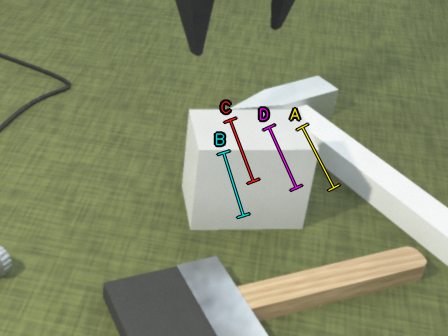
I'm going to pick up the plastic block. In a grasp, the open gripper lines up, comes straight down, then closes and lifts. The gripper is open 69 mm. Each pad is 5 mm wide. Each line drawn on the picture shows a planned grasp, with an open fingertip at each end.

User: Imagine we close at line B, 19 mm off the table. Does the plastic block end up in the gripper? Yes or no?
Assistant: Yes
